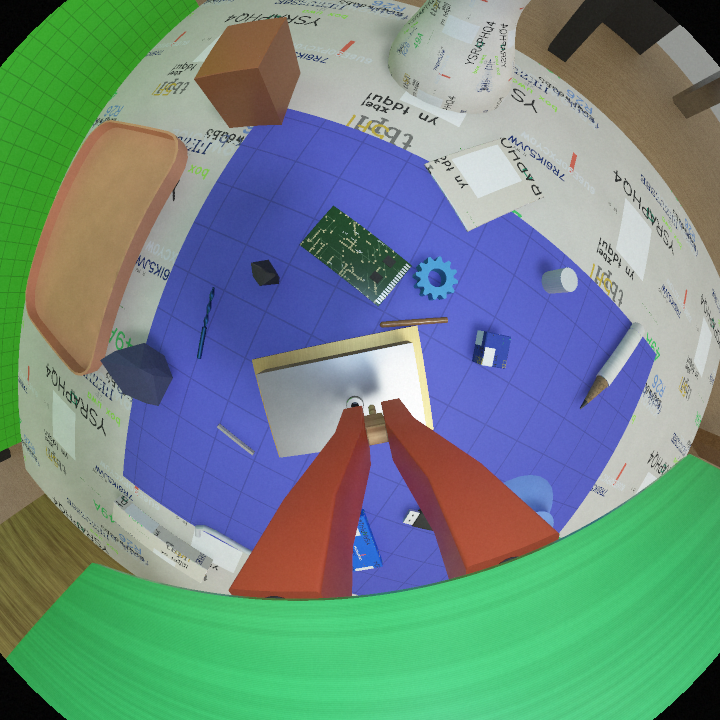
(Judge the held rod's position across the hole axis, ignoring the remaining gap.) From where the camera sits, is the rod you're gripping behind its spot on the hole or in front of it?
In front
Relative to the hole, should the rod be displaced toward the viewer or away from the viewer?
Away from the viewer
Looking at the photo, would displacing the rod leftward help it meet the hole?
Yes
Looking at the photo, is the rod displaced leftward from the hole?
No
